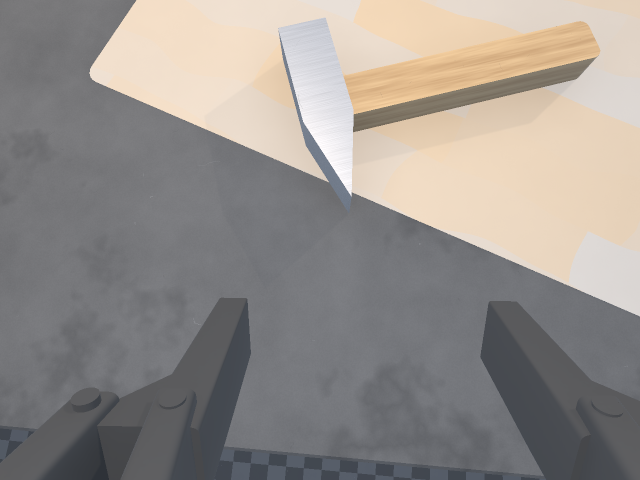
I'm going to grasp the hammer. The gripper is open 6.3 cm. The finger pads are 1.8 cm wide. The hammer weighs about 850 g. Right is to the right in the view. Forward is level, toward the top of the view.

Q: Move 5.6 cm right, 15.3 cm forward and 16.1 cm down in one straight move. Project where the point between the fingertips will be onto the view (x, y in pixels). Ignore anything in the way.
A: (421, 121)

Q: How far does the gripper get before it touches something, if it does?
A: About 16.6 cm
